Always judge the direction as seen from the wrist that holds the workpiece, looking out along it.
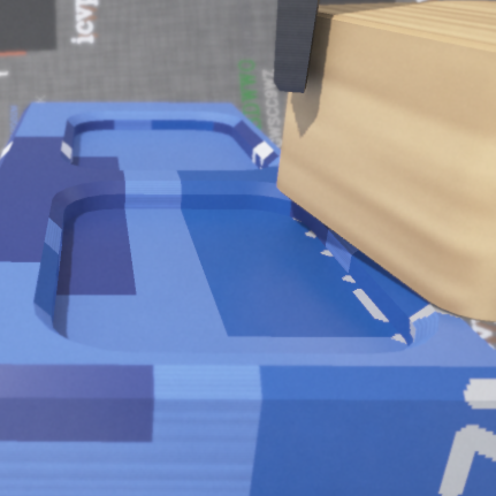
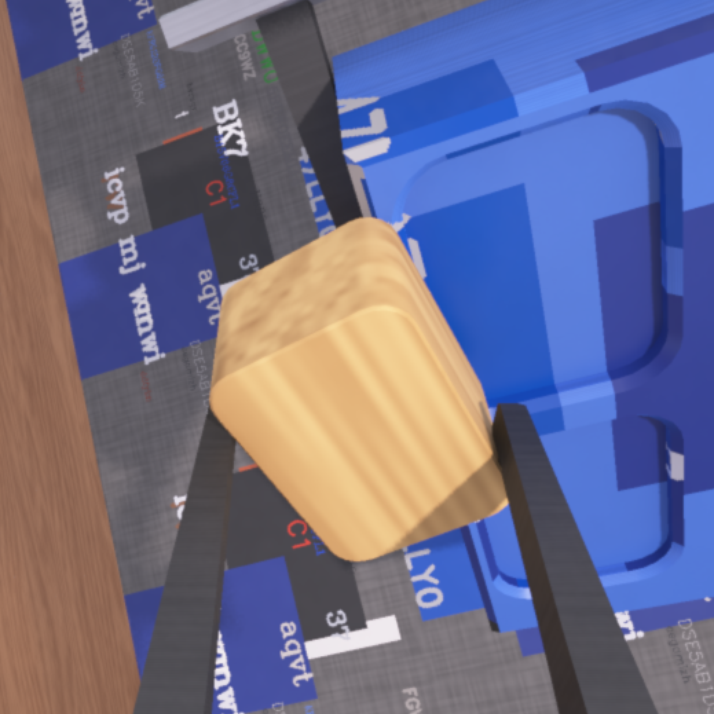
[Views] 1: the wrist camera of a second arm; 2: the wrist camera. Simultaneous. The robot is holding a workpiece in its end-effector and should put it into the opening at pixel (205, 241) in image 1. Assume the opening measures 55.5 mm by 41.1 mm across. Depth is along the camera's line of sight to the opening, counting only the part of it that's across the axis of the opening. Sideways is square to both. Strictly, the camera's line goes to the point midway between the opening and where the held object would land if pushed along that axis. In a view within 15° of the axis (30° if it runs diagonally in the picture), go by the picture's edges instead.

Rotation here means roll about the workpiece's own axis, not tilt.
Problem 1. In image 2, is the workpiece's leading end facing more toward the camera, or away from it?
away
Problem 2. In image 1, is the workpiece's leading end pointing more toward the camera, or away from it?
away
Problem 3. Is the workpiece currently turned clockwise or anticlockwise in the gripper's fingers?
anticlockwise
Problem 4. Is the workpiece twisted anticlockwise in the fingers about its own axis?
yes
